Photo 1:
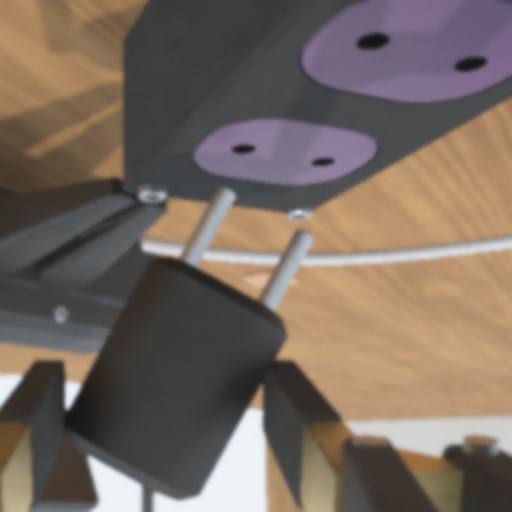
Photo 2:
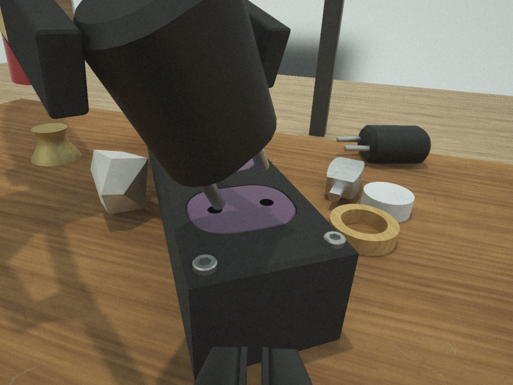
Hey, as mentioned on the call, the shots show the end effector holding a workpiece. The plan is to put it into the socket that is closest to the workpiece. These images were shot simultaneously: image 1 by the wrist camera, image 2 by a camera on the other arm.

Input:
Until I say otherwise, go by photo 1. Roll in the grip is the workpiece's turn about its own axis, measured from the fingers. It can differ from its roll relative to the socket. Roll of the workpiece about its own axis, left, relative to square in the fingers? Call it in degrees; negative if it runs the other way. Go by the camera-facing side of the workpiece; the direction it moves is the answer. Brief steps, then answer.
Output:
Across its tip, its midline runs from x=219, y=184 to x=314, y=237
Square in the fingers, that would run from x=219, y=184 to x=314, y=237
So it's rolled about 0°
So: 0
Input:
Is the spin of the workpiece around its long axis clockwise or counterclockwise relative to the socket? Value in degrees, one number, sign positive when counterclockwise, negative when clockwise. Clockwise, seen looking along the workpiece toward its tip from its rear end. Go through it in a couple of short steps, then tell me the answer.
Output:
Across its tip, its midline runs from x=219, y=184 to x=314, y=237
Matched to the socket, that would run from x=223, y=182 to x=308, y=238
So it's rolled about 19° counterclockwise
So: 19
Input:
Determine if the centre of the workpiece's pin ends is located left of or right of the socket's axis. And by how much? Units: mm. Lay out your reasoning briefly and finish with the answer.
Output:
Tip at x=266, y=211, socket at x=284, y=155
Gap along the axis ≈ 10.6 mm
Pushed straight in, it lands at x=265, y=163
Its miss has a component of 18.3 px left
Scale that way ≈ 4.79 px/mm
Offset = 18.3 / 4.79 = 3.8 mm
So: left, 3.8 mm
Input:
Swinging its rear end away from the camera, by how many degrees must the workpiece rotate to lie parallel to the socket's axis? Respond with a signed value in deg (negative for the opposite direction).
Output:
-4
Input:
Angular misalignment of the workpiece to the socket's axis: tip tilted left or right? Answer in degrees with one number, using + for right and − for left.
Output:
30
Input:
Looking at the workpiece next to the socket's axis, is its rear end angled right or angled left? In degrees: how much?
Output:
left, 30°
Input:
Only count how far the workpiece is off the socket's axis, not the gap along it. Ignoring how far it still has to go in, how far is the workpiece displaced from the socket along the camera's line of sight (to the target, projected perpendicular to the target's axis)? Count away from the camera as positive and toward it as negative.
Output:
+3.4 mm
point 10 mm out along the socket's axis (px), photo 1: x=285, y=202
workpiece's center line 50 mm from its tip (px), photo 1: x=153, y=416
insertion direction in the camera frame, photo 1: [0.00, -0.99, 0.11]
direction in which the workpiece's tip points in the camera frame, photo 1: [0.48, -0.88, -0.03]
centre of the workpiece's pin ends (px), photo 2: x=241, y=185
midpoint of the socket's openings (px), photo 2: x=241, y=205
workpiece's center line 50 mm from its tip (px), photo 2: x=174, y=44
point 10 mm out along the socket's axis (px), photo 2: x=241, y=180
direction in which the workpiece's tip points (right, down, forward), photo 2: [0.25, 0.57, 0.78]
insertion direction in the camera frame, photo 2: [-0.04, 0.88, 0.47]
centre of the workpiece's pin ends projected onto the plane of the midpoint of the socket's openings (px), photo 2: x=241, y=213
